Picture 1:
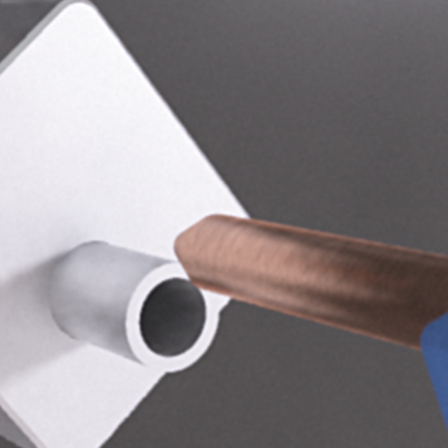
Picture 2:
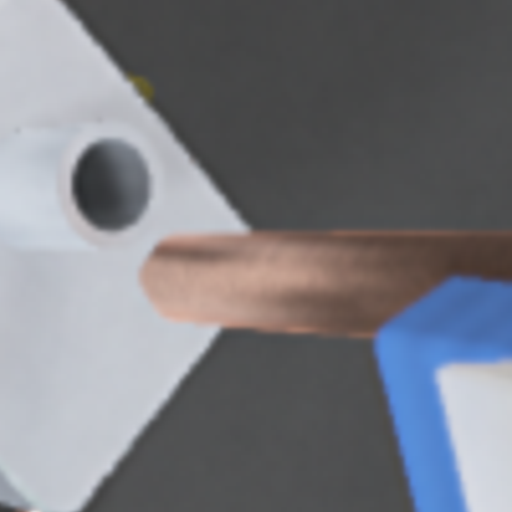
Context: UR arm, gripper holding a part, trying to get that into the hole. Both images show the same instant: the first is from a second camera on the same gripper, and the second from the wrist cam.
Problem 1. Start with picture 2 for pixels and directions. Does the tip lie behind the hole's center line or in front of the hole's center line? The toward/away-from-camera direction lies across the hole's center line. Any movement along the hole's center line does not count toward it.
behind
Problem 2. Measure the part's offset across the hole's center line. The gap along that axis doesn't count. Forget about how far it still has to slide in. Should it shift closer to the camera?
Yes
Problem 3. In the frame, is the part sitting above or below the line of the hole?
Below
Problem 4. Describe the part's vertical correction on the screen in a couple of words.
Move it up
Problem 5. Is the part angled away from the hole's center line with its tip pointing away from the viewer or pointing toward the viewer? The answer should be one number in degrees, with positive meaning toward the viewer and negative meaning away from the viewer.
0
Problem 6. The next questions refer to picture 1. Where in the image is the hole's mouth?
(173, 317)
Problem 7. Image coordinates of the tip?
(185, 245)
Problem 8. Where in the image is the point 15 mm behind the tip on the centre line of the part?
(320, 276)
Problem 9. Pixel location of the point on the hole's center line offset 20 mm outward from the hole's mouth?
(349, 375)
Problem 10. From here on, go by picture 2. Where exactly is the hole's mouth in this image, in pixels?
(112, 184)
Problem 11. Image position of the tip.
(152, 276)
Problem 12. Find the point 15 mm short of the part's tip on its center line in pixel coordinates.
(284, 281)
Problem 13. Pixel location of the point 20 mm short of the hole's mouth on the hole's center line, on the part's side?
(287, 174)
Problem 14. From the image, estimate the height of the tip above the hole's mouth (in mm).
2.9
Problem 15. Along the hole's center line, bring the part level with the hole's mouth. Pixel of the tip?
(130, 275)
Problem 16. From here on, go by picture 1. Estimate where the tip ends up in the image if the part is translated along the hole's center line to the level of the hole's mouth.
(164, 240)
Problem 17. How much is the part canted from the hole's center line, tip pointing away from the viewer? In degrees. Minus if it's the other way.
0
